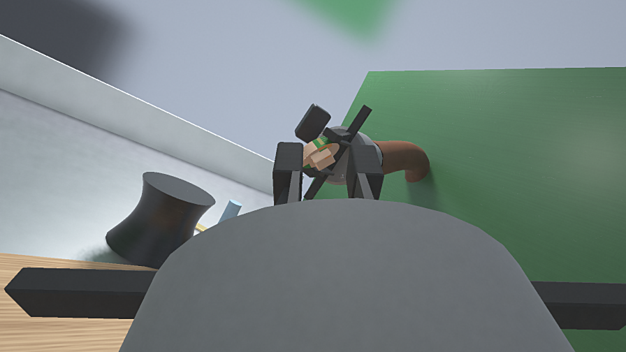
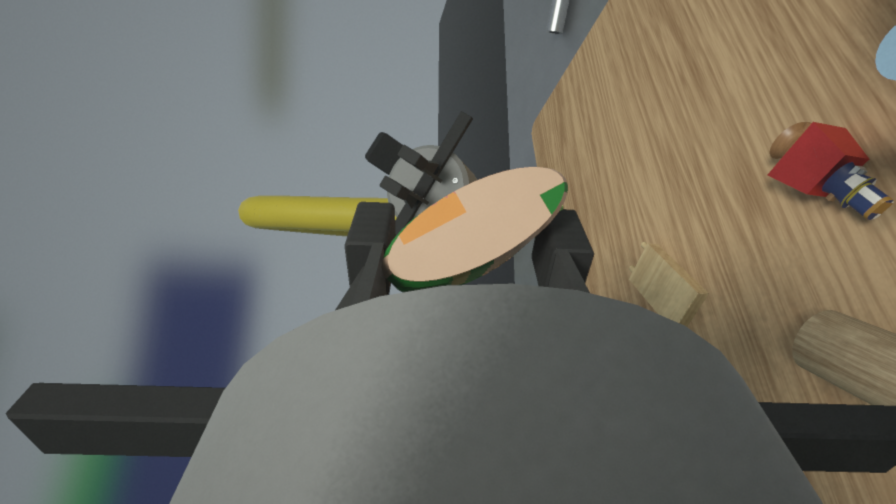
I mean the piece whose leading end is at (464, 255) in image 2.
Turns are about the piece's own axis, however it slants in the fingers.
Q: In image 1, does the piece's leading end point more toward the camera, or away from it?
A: Toward
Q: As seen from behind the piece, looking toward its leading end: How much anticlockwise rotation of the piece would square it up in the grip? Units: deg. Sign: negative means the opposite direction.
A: -30.4
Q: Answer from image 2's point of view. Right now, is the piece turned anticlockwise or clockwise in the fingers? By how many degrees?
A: Anticlockwise, 30.4°
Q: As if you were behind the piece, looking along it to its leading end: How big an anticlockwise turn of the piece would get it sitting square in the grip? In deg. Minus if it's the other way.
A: -30.4
